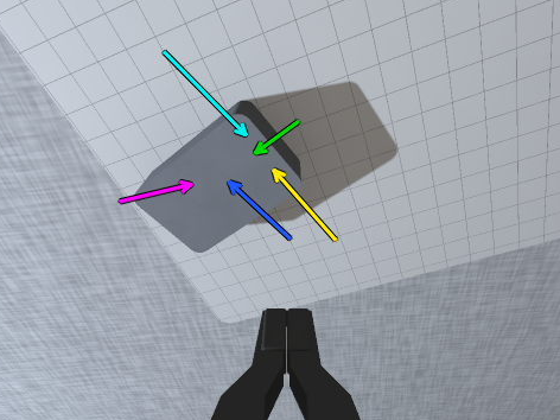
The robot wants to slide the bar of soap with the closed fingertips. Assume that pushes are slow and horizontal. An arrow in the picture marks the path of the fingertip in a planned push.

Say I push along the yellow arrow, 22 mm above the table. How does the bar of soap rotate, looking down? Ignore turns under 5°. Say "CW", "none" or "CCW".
CCW
